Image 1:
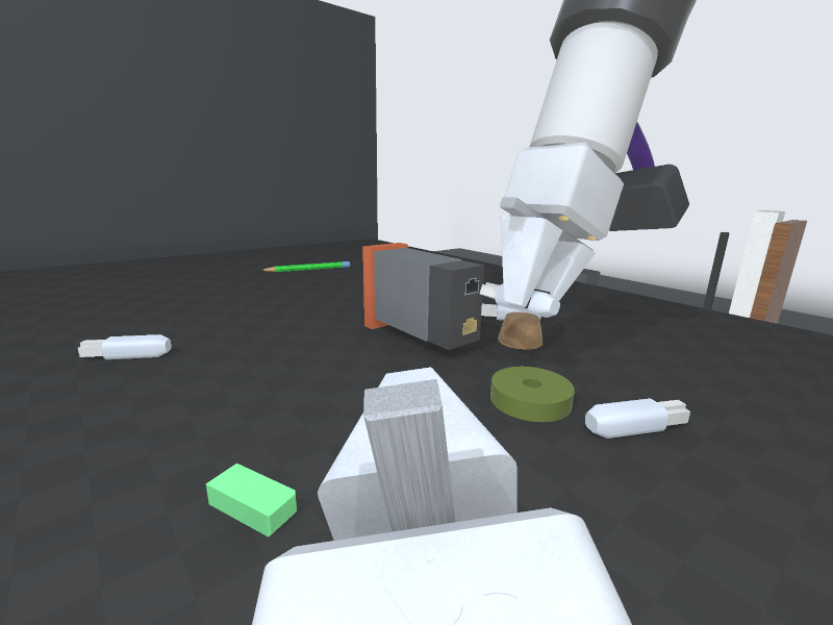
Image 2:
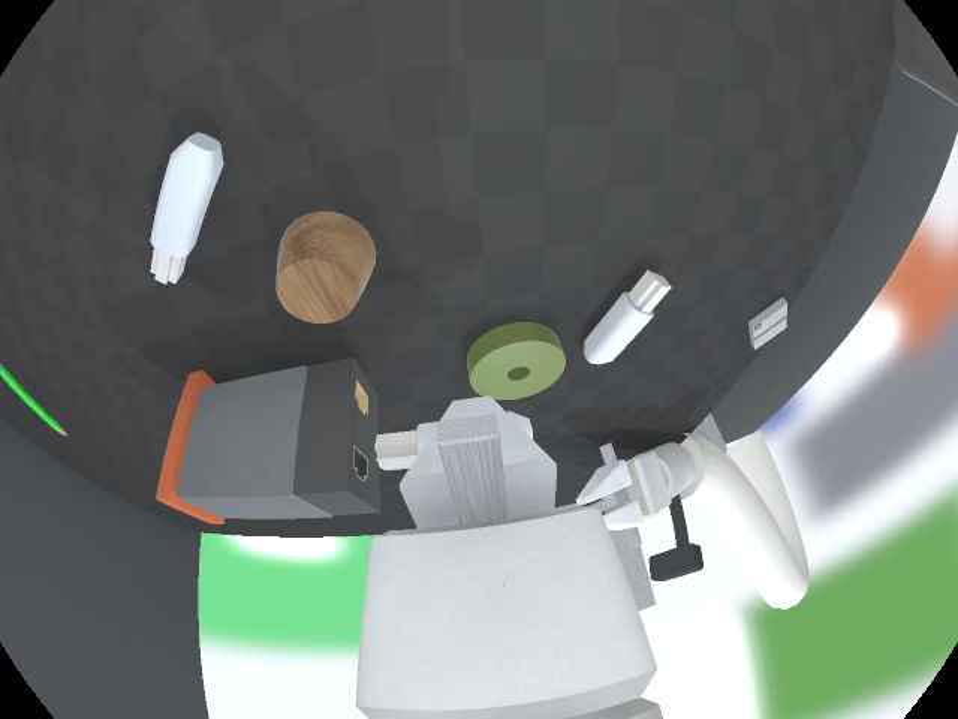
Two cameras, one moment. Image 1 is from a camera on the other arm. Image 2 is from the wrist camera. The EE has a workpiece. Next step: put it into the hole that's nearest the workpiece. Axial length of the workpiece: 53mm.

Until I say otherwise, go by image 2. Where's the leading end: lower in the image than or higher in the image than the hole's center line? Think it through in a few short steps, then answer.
Leading end at x=380, y=453, hole at x=360, y=462
Gap along the axis ≈ 9.2 mm
Pushed straight in, it lands at x=356, y=456
Its miss has a component of 7.1 px toward the top of the picture
Scale that way ≈ 2.74 px/mm
Offset = 7.1 / 2.74 = 2.6 mm
So: higher
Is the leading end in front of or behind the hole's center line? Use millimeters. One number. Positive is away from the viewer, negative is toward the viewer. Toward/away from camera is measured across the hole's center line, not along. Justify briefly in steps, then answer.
Image 2: leading end at x=380, y=453, hole at x=360, y=462
Image 1: leading end at x=486, y=291, hole at x=472, y=287
Let g be the gap along the axis, d the offset away from image 2's camera, and s the offset downward in image 2
s ≈ -2.6 mm
In image 2 it looks 7.4 mm out along the axis: 0.93 g + 0.36 d = 7.4
In image 1 it looks 9.5 mm out along the axis: 0.76 g - 0.48 d - 0.44 s = 9.5
Solving: g = 9.1 mm, d = -3.0 mm
So: -3.0
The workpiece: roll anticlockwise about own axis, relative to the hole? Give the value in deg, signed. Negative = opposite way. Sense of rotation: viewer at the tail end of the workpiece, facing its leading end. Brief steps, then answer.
Across its leading end, its midline runs from x=375, y=441 to x=384, y=464
Matched to the hole, that would run from x=374, y=446 to x=385, y=458
So it's rolled about 23° clockwise
So: -23
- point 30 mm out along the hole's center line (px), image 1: x=507, y=297
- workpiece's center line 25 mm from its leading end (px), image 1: x=515, y=298
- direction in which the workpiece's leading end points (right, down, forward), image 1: [-0.63, -0.22, 0.75]
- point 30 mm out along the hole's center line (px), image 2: x=440, y=451
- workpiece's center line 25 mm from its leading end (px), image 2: x=449, y=445
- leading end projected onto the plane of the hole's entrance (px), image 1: x=475, y=288
